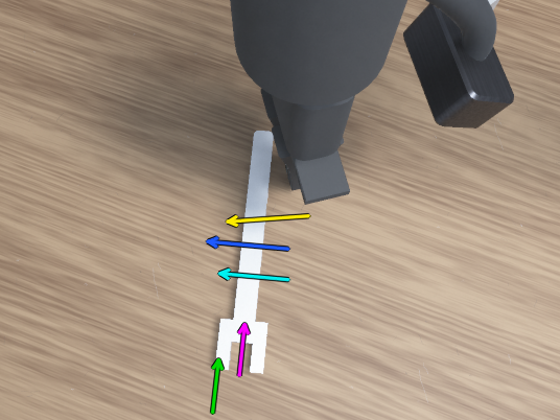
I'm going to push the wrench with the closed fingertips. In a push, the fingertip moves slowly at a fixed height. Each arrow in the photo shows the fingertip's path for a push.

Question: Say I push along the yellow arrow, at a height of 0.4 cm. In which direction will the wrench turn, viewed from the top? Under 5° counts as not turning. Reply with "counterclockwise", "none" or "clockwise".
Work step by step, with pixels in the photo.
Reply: The push goes from [308, 216] to [228, 221].
In the photo, it goes mostly left.
The center of mass is at [251, 256].
The push's line passes above the center of mass.
Pushing left, above the center of mass, turns it counterclockwise.
Answer: counterclockwise
